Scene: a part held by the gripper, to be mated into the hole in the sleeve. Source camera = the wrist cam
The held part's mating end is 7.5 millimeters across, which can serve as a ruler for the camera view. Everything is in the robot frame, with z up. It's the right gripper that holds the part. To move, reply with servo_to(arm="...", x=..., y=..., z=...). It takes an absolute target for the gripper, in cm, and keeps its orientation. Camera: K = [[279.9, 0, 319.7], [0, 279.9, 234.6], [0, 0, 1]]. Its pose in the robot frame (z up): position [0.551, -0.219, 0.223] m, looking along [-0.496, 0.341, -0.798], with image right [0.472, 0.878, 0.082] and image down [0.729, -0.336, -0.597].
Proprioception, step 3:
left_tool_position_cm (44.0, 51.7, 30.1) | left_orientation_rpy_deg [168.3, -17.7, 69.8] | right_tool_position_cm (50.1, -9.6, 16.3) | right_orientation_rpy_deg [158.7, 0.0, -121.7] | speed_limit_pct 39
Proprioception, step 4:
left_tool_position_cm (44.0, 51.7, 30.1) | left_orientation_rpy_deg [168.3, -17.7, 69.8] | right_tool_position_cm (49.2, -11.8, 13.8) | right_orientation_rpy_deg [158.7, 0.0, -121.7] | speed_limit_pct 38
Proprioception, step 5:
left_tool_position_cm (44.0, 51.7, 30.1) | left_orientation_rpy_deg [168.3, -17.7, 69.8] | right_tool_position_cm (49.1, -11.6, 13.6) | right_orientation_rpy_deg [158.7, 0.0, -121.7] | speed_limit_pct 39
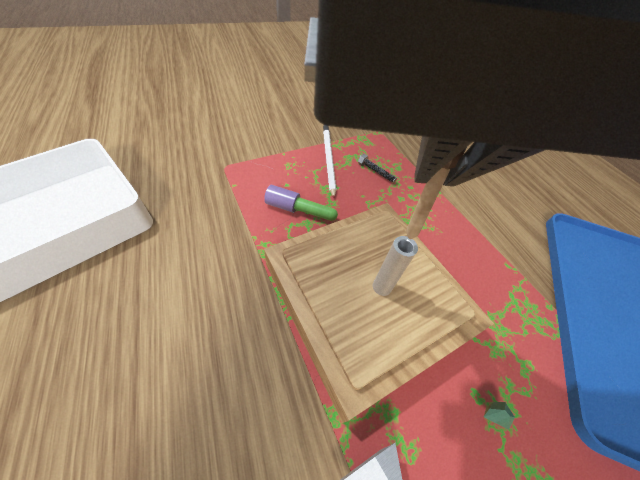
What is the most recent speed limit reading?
39%

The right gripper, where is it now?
(49.1, -11.6, 13.6)

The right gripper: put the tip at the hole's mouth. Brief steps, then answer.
Now at (49.1, -11.6, 13.6)
Move by (0.0, 0.0, -0.8)
x: 49.1 + 0.0 = 49.1
y: -11.6 + 0.0 = -11.6
z: 13.6 - 0.8 = 12.8
Final answer: servo_to(arm="right", x=49.1, y=-11.6, z=12.8)
